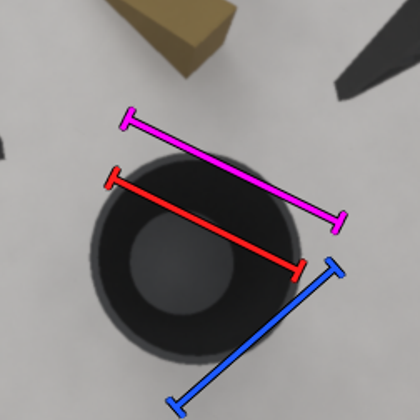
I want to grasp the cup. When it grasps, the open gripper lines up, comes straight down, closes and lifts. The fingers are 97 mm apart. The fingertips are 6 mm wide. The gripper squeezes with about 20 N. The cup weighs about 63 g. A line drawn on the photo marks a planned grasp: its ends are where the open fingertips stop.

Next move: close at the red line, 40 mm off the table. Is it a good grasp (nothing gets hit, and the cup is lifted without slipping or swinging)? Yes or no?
Yes
